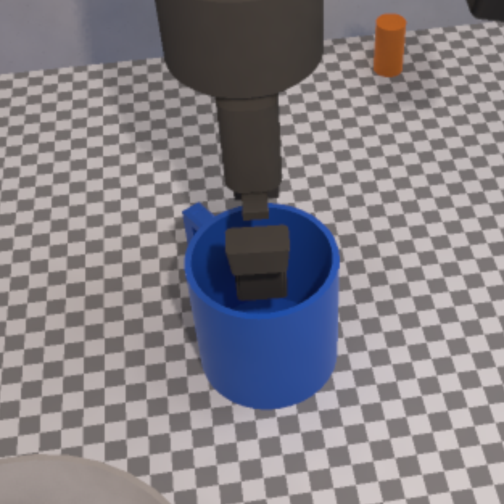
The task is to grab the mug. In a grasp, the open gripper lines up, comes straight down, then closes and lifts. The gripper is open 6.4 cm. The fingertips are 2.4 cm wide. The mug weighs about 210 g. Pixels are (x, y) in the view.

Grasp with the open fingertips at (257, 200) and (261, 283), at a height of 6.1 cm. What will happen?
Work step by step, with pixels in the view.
Way in: clear.
The fingers overlap it by 2.2 cm from their tips.
Width at the pads: 0.5 cm
Once gripped, the pads press on it about 10° from head-on.
Weight: about 210 g
Center of mass: (259, 308), 3.3 cm horizontally from the middle of where it's gripped
The pads can hold that.
Answer: It's held firmly, and lifts cleanly.
